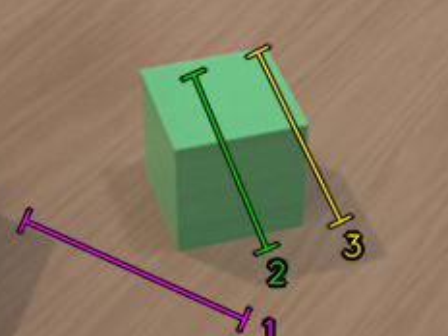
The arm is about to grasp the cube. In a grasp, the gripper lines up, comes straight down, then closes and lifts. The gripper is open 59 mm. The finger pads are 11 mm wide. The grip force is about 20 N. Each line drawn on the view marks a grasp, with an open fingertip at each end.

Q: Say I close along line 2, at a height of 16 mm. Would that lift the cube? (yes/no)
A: yes
